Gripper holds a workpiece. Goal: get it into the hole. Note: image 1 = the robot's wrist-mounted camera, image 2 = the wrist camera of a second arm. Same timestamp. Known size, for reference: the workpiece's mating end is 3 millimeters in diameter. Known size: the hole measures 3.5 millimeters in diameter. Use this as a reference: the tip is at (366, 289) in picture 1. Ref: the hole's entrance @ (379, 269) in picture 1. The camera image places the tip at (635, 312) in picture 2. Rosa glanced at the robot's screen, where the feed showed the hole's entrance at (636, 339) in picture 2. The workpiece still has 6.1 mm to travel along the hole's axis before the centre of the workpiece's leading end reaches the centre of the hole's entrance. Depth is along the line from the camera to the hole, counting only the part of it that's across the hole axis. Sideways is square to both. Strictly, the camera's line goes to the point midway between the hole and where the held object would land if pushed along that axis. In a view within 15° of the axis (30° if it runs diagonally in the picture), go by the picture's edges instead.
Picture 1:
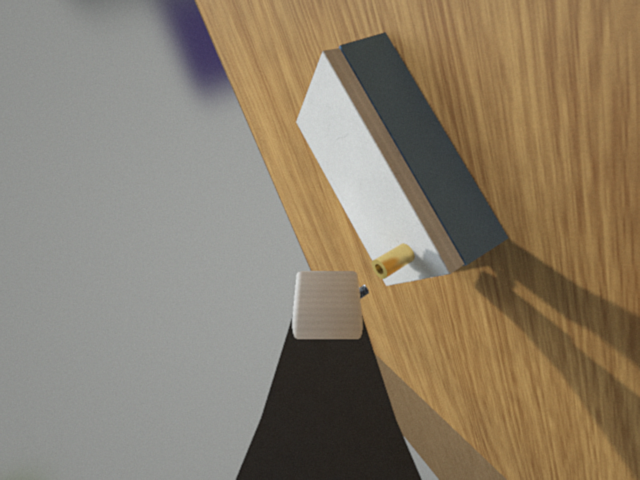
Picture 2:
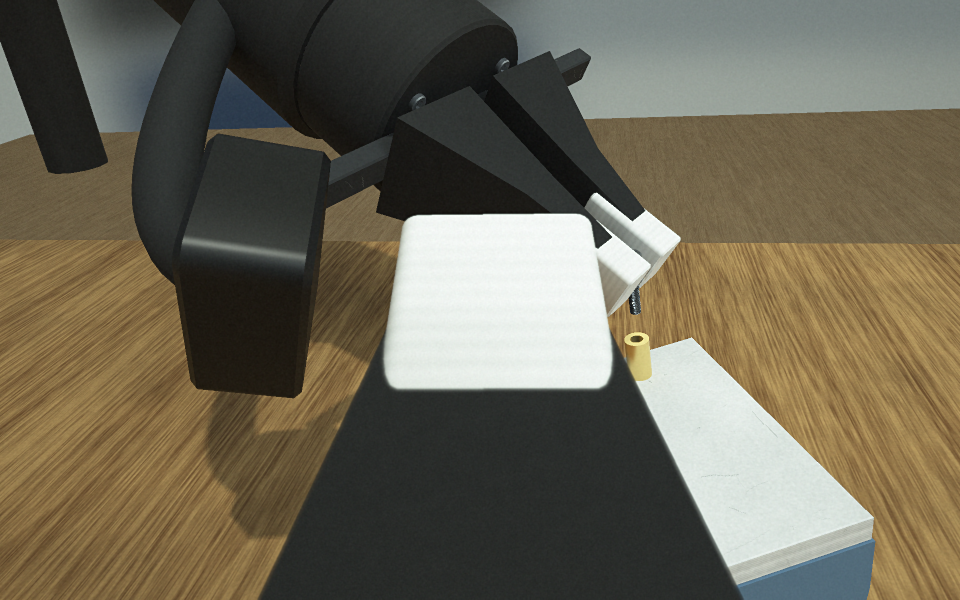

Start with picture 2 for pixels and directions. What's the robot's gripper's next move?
Move the workpiece 3.6 mm toward the viewer. Then slide it straight in.
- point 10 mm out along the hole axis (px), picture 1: (352, 285)
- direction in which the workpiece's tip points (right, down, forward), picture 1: [0.82, -0.41, 0.40]
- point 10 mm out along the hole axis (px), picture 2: (633, 306)
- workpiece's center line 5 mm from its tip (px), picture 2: (634, 296)
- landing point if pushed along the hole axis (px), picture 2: (637, 331)
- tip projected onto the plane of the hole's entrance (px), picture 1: (381, 279)
